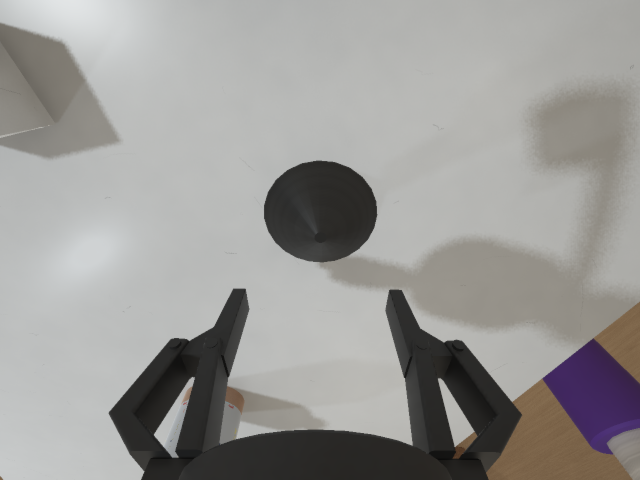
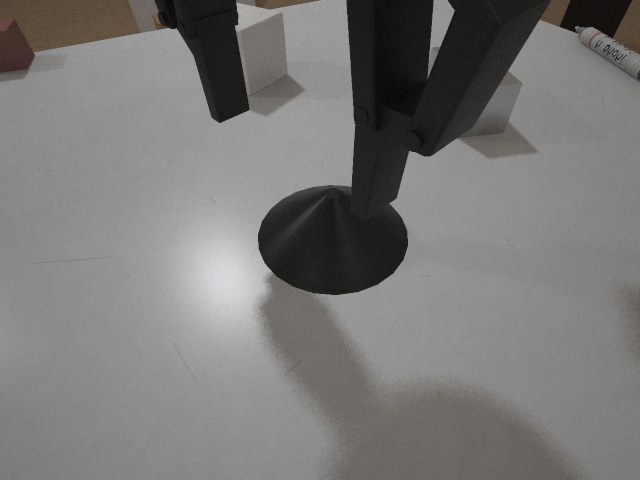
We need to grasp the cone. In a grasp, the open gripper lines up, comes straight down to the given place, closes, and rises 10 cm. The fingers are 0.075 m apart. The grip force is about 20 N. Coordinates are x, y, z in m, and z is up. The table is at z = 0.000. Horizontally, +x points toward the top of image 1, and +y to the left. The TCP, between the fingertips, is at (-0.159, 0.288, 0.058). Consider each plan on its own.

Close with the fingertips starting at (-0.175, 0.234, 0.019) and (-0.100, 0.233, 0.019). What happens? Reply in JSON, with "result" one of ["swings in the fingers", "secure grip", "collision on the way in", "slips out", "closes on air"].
{"result": "closes on air"}

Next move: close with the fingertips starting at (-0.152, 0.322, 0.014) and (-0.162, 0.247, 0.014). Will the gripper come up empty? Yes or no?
Yes

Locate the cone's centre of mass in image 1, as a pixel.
(320, 222)
